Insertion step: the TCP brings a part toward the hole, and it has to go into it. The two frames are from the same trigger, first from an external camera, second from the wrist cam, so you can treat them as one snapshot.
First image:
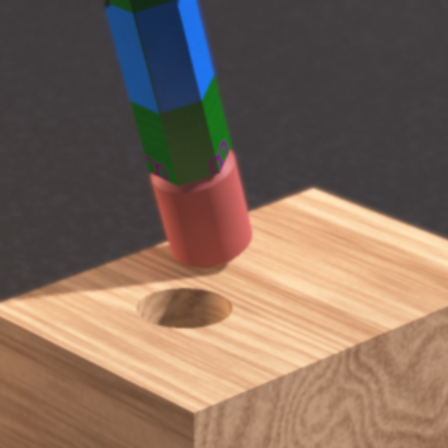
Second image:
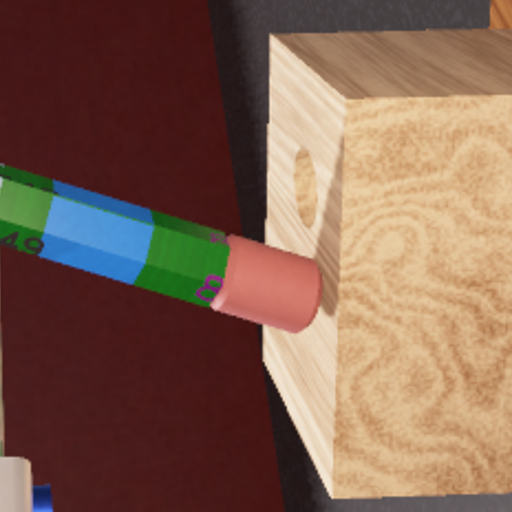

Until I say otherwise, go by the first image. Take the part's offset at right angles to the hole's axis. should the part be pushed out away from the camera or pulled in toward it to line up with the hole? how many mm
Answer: pulled in toward the camera, 14.4 mm
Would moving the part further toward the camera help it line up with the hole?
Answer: Yes
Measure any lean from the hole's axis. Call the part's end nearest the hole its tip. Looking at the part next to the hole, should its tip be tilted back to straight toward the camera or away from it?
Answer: Its tip should be tilted back toward the camera.
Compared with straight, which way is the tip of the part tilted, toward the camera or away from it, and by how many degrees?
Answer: Away from the camera, 15°
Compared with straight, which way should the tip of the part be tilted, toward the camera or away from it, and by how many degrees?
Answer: Toward the camera, 15°
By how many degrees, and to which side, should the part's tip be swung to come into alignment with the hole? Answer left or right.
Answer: 12 degrees, left
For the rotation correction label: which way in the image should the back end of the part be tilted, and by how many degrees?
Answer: Right, 12°
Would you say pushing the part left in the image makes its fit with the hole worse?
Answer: No
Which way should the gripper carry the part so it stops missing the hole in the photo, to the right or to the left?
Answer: It should carry it to the left.
